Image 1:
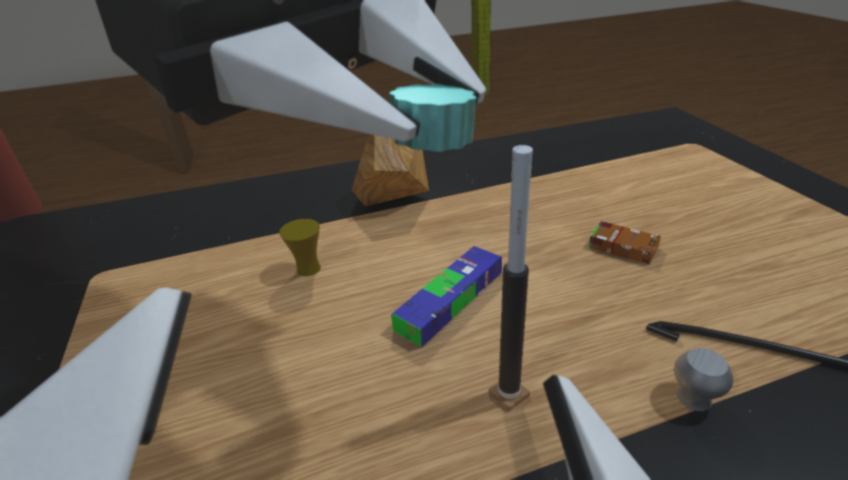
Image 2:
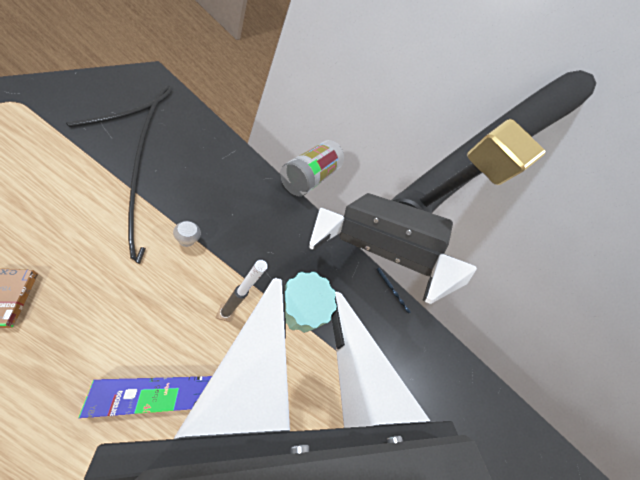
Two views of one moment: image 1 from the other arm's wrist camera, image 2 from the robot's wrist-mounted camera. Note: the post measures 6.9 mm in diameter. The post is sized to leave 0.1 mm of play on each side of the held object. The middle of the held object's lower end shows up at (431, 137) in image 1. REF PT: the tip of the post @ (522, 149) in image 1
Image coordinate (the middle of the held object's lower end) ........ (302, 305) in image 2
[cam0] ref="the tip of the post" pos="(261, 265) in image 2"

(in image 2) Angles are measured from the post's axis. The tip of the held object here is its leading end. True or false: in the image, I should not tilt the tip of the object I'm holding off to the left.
False
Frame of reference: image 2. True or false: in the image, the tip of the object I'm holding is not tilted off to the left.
True
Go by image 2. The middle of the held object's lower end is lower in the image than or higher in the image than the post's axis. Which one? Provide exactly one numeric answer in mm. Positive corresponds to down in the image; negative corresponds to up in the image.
+22.1
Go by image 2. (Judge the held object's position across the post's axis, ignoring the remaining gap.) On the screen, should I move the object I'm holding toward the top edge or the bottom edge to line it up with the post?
top
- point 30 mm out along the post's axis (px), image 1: (527, 63)
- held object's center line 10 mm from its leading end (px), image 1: (432, 108)
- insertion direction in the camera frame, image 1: [0.06, 0.83, 0.56]
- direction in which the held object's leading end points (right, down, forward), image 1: [-0.03, 0.87, 0.49]
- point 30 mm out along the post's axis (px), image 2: (278, 243)
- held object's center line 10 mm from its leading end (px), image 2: (307, 300)
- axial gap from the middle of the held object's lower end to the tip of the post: 7.7 mm
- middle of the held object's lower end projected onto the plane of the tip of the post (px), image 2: (296, 308)
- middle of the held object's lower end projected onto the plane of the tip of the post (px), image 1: (432, 158)
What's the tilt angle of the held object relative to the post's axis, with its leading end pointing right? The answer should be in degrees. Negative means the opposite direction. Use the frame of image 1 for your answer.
-4
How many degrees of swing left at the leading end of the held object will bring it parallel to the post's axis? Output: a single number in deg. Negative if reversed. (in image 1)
-4
